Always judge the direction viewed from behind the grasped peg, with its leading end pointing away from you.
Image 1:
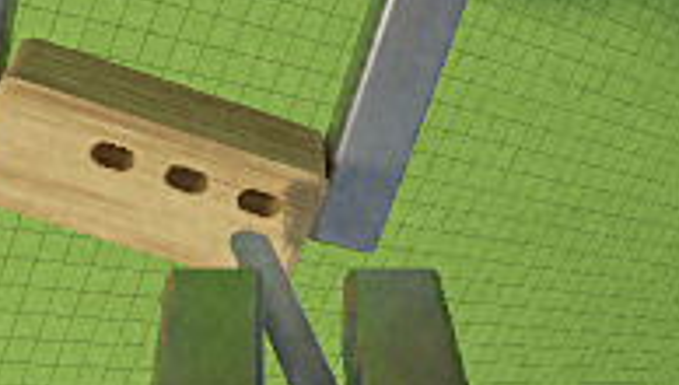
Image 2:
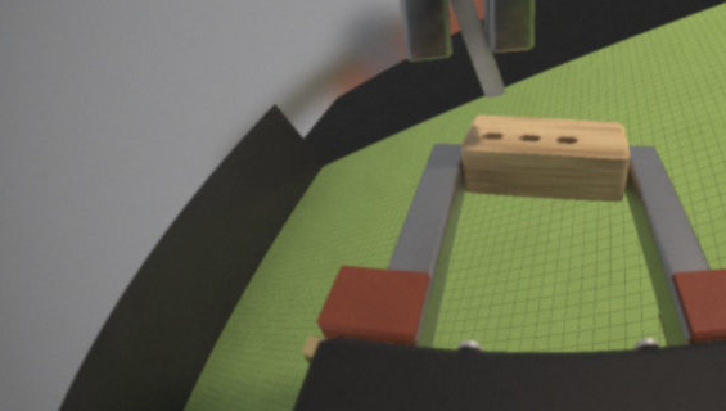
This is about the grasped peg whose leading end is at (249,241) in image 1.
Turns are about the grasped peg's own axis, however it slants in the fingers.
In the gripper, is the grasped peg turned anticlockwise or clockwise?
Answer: clockwise
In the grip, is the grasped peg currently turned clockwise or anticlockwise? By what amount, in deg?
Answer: clockwise, 29.9 degrees
